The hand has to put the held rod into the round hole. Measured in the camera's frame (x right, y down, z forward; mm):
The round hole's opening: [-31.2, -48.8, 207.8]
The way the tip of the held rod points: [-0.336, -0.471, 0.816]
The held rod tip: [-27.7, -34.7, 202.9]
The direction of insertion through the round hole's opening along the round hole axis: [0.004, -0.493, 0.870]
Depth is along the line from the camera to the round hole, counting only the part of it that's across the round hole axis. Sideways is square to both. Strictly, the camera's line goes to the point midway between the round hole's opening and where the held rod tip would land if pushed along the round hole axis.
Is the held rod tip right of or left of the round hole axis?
right

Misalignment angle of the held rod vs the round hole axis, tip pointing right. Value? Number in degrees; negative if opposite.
-18

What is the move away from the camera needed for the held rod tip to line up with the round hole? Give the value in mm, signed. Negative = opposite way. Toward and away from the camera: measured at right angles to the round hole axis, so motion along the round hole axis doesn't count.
-7.4
